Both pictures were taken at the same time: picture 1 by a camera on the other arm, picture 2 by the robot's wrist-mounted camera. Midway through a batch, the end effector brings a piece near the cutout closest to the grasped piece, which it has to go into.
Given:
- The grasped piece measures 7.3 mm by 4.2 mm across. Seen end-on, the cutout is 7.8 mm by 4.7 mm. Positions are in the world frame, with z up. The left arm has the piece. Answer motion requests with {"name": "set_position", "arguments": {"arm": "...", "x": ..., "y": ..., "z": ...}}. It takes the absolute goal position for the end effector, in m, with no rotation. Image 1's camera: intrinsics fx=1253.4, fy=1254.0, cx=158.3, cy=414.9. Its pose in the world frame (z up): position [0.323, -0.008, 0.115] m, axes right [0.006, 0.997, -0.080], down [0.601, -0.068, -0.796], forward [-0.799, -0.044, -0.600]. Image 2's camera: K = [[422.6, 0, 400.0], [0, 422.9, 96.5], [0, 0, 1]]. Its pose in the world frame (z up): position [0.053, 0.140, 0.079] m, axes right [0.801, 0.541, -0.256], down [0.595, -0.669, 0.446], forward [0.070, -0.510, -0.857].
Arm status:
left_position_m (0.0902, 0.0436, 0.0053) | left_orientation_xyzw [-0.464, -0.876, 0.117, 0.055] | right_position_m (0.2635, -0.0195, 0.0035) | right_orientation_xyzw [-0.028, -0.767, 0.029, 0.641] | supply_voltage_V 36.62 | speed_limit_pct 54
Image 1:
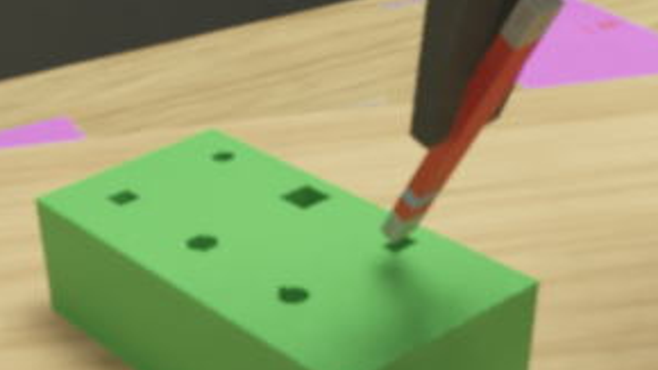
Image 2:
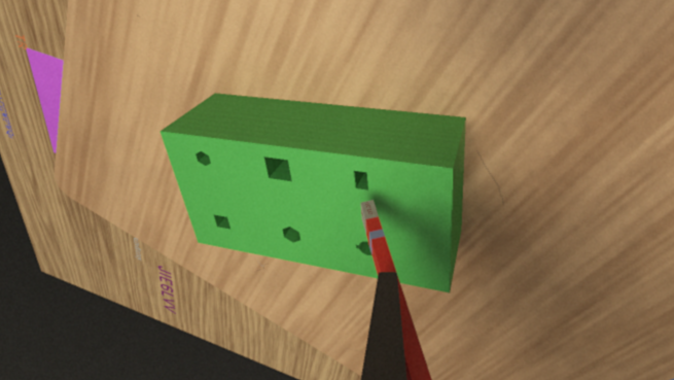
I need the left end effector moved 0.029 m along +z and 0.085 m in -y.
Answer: {"name": "set_position", "arguments": {"arm": "left", "x": 0.0902, "y": -0.0414, "z": 0.0343}}

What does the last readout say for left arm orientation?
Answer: [-0.464, -0.876, 0.117, 0.055]
